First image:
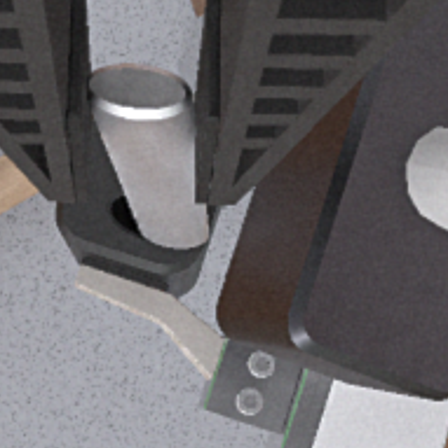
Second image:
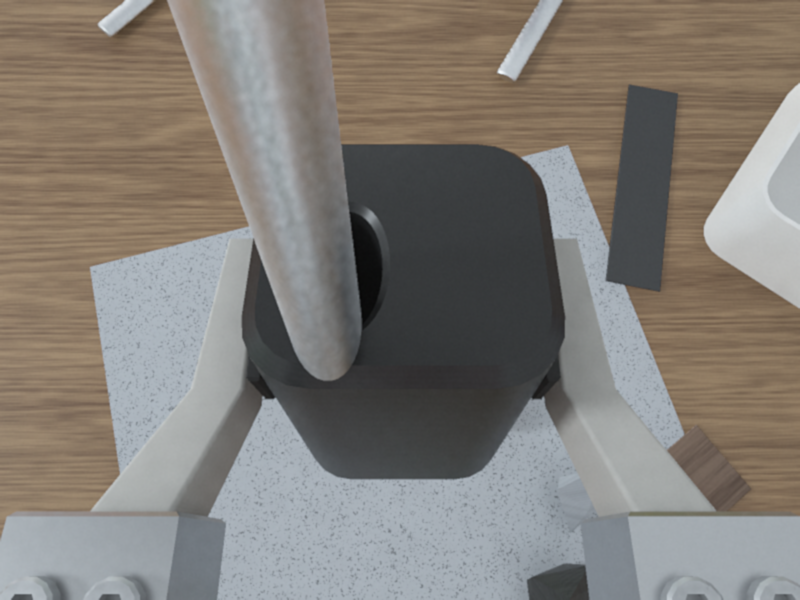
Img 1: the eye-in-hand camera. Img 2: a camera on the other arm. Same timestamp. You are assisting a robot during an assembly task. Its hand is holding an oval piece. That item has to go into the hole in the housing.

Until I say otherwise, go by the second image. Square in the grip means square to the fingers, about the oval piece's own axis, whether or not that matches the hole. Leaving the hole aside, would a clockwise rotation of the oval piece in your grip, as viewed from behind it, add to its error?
Yes

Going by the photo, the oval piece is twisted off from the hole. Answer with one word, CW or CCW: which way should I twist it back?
CW

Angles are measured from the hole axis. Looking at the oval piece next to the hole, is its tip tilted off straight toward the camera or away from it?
Its tip is tilted off toward the camera.

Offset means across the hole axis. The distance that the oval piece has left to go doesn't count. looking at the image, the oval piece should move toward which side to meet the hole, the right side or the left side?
the right side

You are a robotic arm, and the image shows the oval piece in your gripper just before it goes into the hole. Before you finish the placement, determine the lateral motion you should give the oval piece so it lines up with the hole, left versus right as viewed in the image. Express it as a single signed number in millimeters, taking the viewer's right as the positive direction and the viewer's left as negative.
+3.0 mm

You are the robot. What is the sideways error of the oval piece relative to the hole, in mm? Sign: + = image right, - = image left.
-3.0 mm

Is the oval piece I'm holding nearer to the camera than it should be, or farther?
It's nearer than it should be.

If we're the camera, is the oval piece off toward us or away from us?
toward us
